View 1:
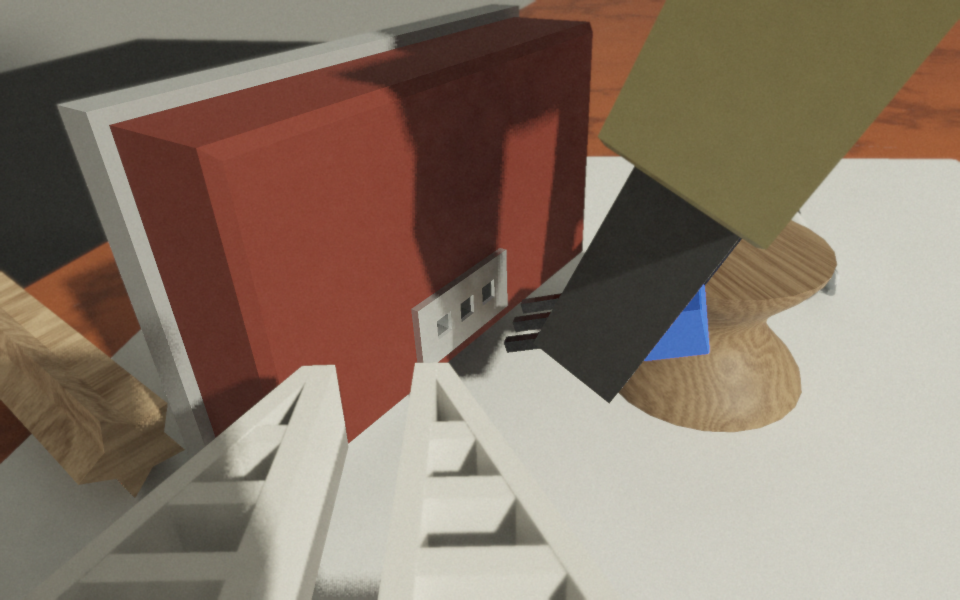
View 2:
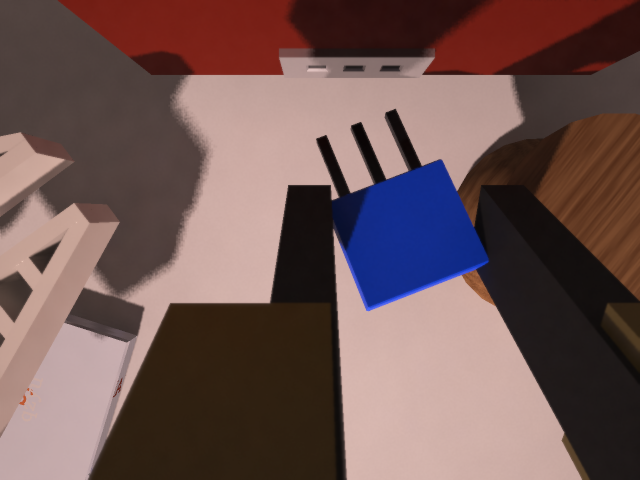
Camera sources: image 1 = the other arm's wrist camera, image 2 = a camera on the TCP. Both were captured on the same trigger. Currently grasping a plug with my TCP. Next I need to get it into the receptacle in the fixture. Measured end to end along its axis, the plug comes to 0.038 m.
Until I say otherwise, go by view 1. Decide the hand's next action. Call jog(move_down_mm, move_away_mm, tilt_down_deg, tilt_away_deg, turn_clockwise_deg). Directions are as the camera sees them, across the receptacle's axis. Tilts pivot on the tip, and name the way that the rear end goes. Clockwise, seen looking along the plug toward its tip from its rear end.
jog(0.1, -0.4, 26, -7, 0)
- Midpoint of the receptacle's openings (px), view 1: (467,308)
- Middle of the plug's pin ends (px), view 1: (515,324)
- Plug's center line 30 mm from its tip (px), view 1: (661,304)
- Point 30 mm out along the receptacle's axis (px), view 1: (590,352)
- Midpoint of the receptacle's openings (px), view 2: (354,68)
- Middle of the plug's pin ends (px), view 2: (355,126)
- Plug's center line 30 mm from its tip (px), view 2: (410,252)
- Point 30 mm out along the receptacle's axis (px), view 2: (353,208)
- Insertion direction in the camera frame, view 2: [0.00, -1.00, -0.06]
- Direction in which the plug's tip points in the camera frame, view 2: [-0.36, -0.91, 0.22]
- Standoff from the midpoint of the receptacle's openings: 12 mm
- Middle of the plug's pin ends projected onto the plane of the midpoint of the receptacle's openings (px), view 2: (356,68)
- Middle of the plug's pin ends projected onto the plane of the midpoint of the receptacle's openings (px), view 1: (468,308)

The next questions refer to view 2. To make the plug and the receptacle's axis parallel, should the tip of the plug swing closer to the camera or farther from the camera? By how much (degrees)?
Closer, 16°

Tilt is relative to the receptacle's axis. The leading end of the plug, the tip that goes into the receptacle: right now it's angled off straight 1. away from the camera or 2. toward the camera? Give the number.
1

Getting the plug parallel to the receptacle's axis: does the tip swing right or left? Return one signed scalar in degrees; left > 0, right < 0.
-22

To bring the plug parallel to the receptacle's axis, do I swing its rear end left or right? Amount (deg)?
Left, 22°
